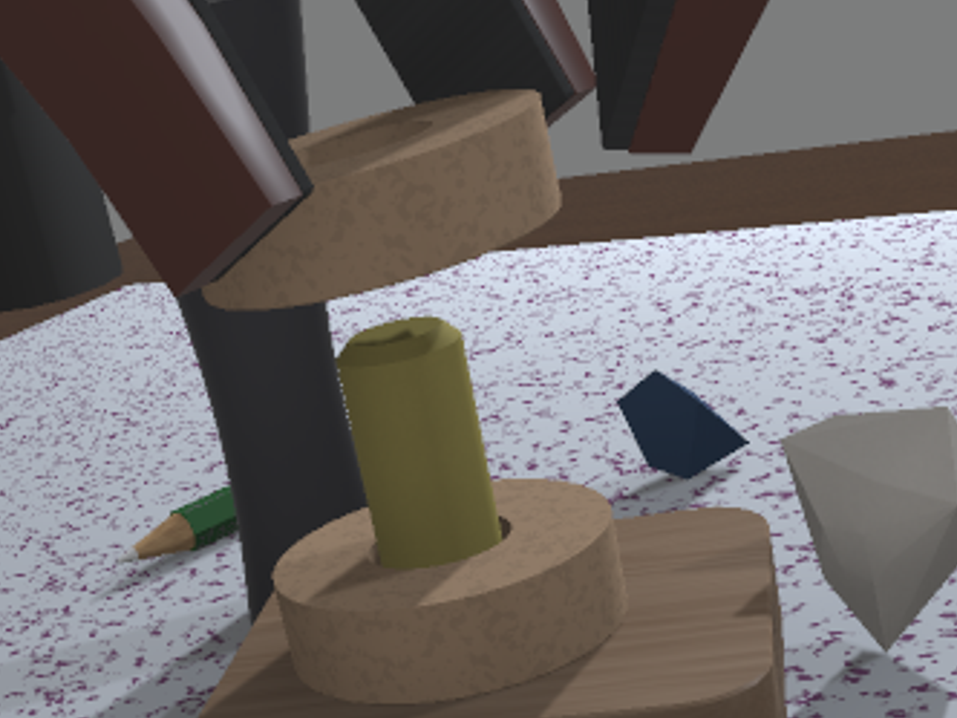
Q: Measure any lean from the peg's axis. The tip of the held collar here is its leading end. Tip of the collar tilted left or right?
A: Right
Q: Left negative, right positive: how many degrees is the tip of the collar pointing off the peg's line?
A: 2°
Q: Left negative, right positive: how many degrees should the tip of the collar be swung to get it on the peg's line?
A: -2°
